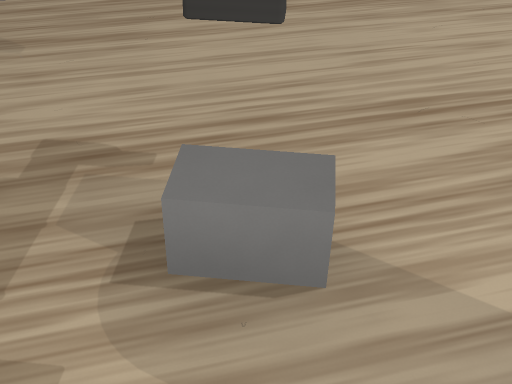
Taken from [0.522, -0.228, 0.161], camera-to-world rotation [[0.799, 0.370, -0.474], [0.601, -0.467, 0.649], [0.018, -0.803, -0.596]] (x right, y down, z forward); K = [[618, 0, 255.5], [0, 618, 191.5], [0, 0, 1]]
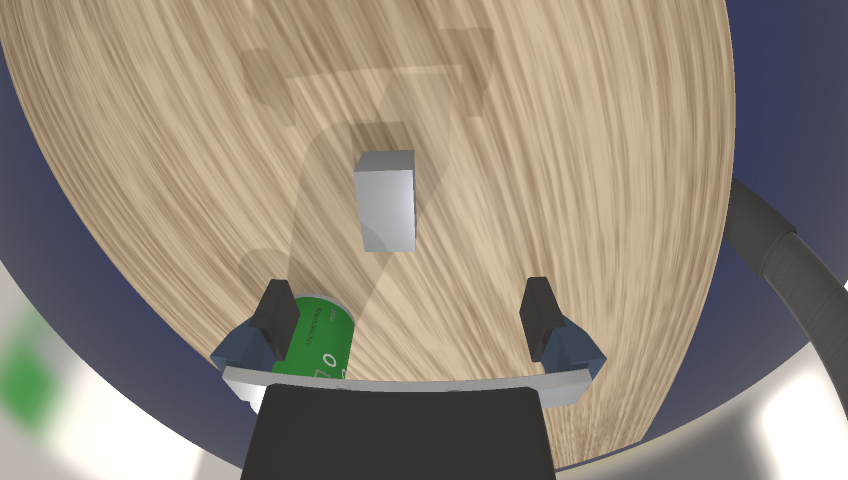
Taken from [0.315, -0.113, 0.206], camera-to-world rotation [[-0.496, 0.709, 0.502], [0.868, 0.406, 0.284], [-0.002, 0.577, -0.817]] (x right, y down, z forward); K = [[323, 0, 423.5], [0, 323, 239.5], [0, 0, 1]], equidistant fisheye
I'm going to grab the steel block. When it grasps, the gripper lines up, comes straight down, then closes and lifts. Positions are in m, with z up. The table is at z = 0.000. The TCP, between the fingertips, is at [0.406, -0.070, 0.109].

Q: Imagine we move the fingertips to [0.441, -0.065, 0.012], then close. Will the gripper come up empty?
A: No

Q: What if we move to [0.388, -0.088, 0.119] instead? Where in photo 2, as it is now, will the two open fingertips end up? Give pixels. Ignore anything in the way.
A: [255, 271] and [523, 270]

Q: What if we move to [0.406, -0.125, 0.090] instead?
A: [212, 226] and [415, 220]

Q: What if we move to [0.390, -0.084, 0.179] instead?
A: [204, 413] and [575, 428]

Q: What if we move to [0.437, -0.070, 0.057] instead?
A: [306, 269] and [470, 268]
